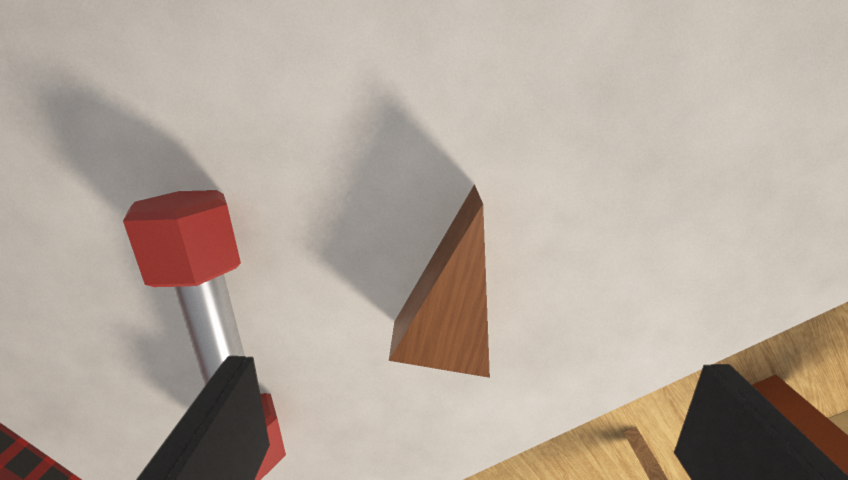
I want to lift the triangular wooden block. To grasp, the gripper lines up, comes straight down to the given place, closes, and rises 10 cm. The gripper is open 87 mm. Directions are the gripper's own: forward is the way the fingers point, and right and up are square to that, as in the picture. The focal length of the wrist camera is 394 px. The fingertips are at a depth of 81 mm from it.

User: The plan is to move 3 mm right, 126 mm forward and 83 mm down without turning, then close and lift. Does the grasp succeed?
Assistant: Yes.
